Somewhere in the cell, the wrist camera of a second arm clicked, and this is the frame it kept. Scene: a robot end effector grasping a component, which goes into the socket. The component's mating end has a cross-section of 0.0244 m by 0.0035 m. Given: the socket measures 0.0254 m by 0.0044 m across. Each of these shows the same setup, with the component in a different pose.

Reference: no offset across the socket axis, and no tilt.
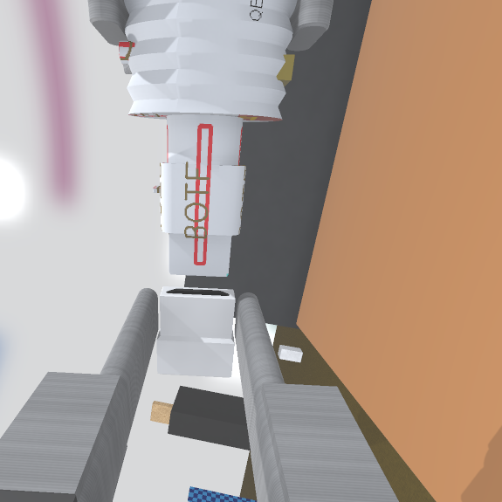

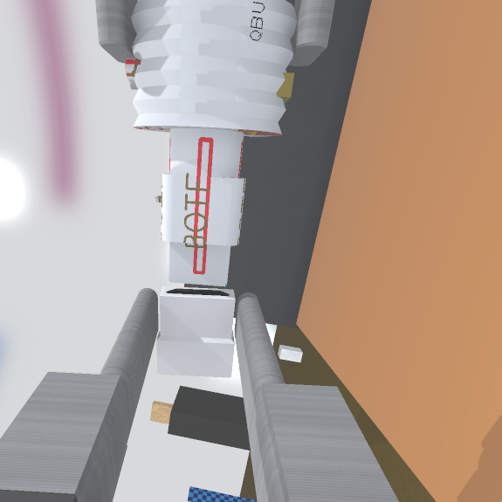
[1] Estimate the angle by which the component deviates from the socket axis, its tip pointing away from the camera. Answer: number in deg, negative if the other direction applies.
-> -2

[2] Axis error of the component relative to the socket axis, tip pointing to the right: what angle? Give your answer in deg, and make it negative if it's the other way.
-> -1

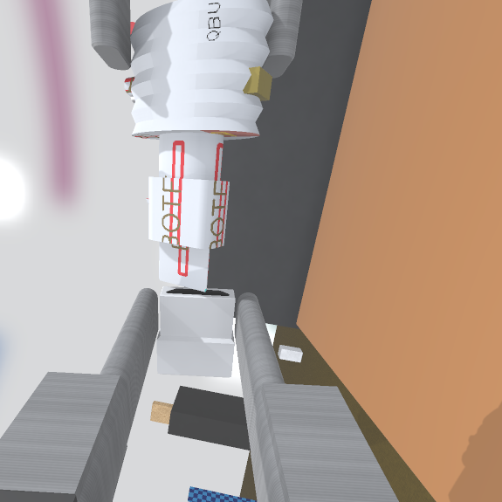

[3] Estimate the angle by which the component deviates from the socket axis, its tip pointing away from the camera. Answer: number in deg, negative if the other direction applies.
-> -4

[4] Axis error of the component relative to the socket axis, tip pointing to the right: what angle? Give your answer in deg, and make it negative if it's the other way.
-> -1
